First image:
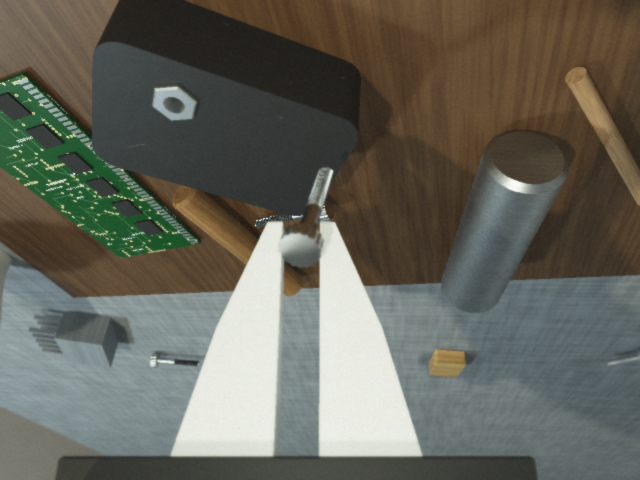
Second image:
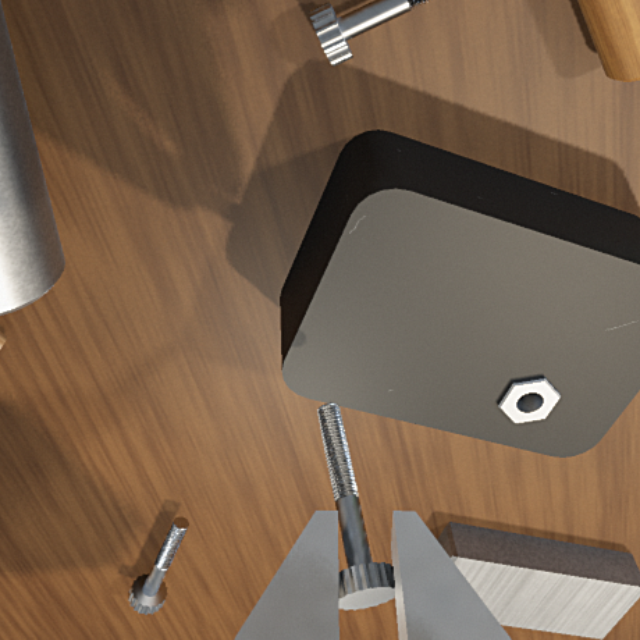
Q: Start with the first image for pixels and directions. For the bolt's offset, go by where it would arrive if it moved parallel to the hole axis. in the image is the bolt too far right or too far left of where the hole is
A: too far right

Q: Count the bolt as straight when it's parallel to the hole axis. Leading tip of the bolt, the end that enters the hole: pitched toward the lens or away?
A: Away

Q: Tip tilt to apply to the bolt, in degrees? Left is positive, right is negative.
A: +11°

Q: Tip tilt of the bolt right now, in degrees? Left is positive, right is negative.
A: -11°

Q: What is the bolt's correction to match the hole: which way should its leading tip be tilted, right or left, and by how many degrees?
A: Left, 11 degrees
